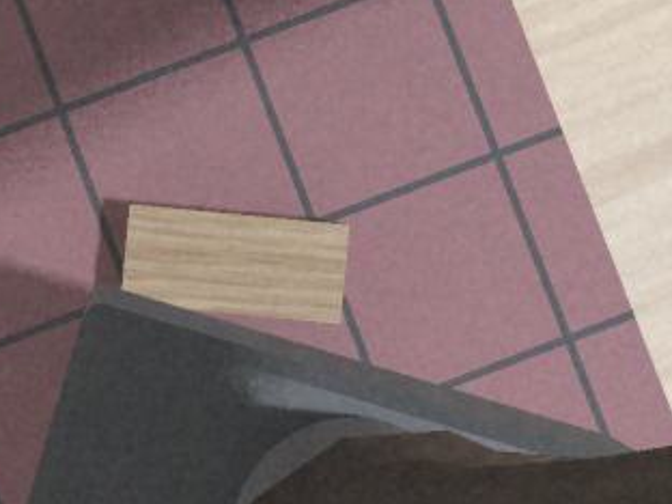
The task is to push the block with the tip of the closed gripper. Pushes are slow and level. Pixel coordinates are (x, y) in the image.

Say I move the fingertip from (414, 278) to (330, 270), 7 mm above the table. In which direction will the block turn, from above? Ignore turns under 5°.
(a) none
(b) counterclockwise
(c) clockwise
a
